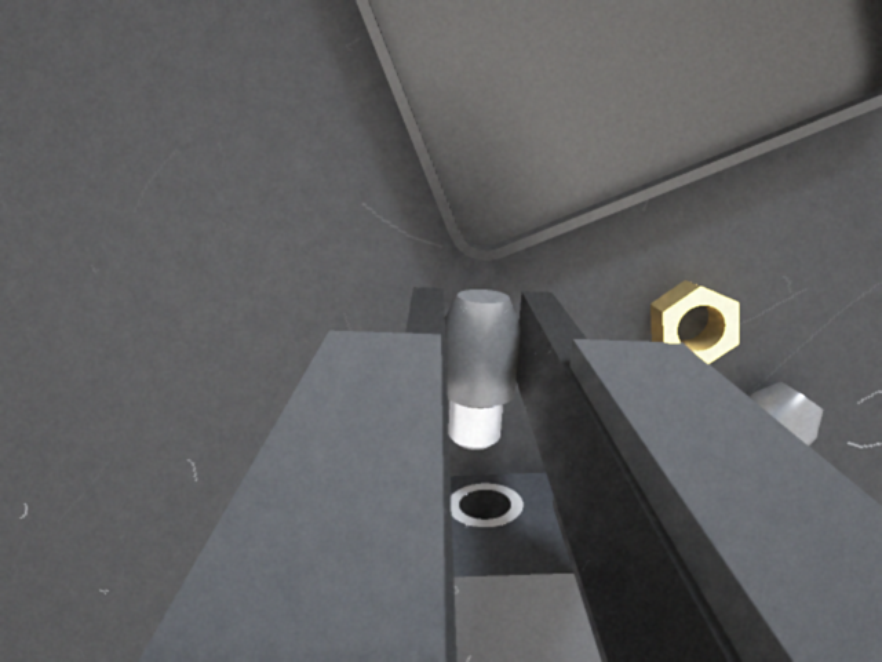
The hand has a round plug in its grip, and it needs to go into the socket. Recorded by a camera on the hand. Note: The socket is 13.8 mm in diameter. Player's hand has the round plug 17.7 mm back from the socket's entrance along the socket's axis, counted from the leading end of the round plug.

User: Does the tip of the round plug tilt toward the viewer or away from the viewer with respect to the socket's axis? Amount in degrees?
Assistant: Away, 3.1°
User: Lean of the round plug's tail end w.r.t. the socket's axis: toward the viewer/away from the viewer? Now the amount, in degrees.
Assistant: Toward, 3.1°
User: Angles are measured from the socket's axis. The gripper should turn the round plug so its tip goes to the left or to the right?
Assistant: So the tip goes to the right.
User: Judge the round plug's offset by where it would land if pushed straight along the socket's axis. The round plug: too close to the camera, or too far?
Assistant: Too far
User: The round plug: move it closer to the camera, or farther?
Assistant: Closer
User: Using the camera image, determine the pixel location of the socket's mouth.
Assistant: x=485, y=504
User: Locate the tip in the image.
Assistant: x=473, y=440
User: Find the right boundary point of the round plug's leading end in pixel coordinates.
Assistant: x=491, y=441
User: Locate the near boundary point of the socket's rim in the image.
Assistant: x=485, y=519
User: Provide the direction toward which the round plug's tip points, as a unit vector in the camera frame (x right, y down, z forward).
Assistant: [-0.04, 0.94, 0.33]
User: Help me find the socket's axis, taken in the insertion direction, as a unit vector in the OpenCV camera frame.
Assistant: [0.06, 0.96, 0.27]
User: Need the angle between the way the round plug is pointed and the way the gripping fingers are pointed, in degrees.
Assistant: 90.0°
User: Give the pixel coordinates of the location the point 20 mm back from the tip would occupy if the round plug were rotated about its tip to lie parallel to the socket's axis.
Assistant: x=470, y=365
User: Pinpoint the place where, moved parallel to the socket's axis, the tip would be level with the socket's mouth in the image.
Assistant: x=476, y=501
